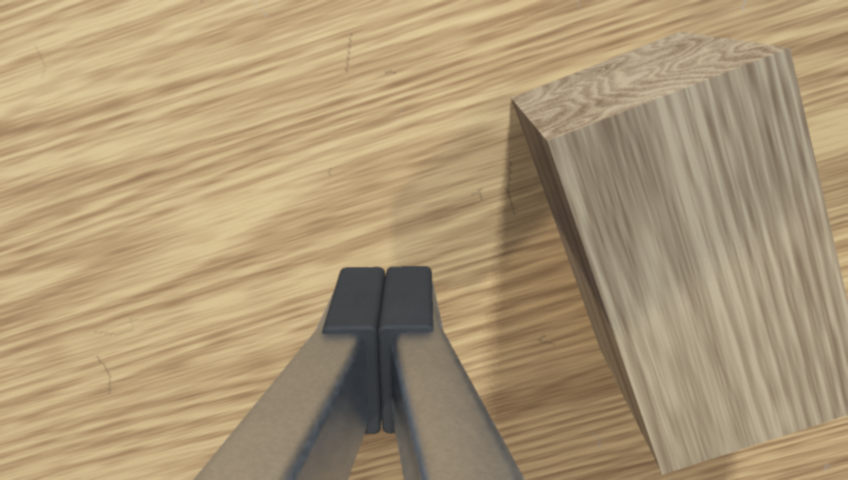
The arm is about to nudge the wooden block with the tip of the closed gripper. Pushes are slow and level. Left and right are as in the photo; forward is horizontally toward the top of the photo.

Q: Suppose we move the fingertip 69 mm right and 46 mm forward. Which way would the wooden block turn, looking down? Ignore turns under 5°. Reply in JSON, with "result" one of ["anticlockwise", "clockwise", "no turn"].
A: {"result": "clockwise"}

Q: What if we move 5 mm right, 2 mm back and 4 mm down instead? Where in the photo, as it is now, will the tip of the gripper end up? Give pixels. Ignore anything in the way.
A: [406, 315]

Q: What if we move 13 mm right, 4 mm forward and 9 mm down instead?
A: [442, 282]
